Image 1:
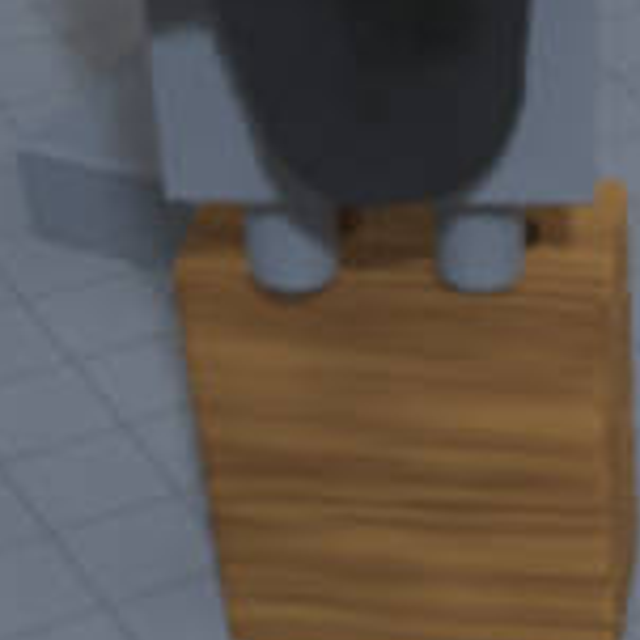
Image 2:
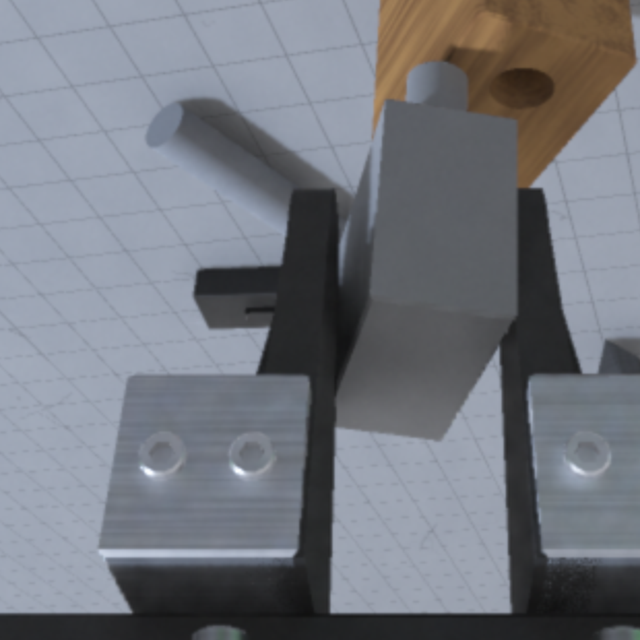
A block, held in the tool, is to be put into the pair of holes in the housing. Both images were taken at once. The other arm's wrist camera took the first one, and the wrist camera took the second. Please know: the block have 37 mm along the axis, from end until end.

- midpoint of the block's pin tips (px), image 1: (387, 272)
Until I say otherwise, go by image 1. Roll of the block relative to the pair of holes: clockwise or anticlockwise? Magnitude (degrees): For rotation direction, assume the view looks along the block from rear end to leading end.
anticlockwise, 11°
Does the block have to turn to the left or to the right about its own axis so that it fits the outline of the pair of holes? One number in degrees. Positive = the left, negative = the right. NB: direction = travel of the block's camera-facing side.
11
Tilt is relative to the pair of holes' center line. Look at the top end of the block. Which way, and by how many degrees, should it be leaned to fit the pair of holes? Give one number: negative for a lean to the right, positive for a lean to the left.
+2°
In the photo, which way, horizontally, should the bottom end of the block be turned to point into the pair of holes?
Right
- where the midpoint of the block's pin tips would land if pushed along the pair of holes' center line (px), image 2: (424, 104)
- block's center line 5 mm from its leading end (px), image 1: (384, 223)
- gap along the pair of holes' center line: 1.5 mm
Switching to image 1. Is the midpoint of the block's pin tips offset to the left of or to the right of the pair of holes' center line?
left
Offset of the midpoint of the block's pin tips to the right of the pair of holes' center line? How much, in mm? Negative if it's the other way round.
-2.1
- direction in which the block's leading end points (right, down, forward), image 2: [0.06, -0.79, 0.62]
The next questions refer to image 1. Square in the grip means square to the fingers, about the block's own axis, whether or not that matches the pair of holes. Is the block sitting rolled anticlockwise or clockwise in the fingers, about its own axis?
clockwise
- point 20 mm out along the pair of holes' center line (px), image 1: (387, 24)
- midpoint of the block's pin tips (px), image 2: (424, 113)
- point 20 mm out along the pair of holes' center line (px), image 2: (498, 252)
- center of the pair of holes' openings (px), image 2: (495, 123)
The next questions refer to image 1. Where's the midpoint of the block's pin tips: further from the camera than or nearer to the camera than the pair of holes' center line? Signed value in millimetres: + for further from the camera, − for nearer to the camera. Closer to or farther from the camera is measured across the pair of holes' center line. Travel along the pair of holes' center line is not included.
-10.0
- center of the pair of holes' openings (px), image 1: (406, 226)
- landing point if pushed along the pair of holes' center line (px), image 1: (388, 286)
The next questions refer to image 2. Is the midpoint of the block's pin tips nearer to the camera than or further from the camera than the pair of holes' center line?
nearer
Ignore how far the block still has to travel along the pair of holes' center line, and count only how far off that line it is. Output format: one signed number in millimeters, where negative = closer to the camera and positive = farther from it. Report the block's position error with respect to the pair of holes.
-4.1
